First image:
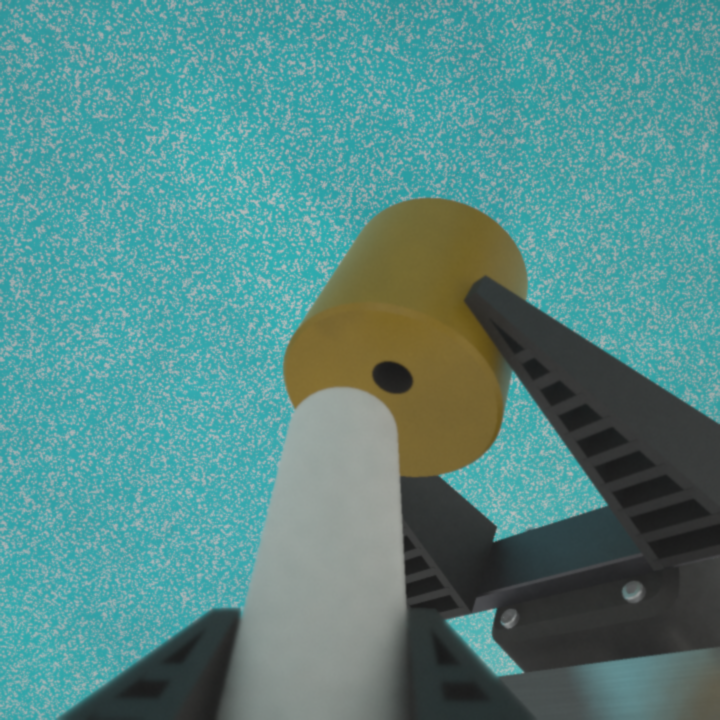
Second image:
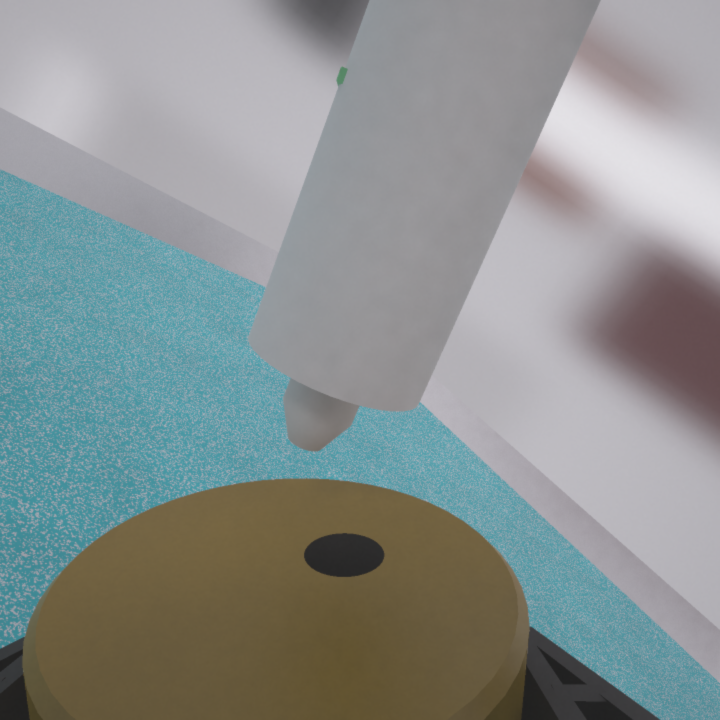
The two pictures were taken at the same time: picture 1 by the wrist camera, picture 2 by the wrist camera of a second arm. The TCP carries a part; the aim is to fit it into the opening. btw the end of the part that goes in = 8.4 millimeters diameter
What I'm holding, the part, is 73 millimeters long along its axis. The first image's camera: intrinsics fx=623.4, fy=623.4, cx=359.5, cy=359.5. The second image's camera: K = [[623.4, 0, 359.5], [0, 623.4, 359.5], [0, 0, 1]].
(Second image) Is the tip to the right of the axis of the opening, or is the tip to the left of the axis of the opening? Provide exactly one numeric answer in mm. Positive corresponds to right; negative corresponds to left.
-4

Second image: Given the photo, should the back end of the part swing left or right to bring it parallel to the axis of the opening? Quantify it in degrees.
21 degrees left

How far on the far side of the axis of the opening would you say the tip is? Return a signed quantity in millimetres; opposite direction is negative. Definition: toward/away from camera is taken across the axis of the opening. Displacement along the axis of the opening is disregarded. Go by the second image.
+5

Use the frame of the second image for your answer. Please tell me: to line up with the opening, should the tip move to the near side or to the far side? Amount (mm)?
5 mm to the near side

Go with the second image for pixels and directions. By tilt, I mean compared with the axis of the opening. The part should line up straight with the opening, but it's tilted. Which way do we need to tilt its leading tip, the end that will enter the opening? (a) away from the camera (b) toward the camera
b

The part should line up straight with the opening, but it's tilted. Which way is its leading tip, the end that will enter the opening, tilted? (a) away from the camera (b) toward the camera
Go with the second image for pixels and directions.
a
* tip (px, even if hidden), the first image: (345, 408)
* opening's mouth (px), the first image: (392, 377)
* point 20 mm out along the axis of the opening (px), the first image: (364, 444)
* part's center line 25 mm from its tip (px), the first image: (338, 485)
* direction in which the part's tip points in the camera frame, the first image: [0.03, -0.43, 0.90]
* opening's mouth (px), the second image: (344, 553)
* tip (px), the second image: (304, 441)
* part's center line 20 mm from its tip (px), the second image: (369, 281)
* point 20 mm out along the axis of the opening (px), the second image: (345, 383)
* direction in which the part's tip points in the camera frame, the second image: [-0.37, 0.89, 0.25]
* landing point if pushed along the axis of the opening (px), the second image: (305, 532)
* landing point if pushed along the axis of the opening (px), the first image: (362, 372)

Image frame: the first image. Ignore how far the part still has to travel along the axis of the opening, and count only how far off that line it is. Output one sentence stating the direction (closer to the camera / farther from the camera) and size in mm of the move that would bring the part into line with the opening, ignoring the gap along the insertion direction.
Move it 2 mm closer to the camera.

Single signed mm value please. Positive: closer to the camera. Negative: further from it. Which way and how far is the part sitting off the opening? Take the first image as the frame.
-2
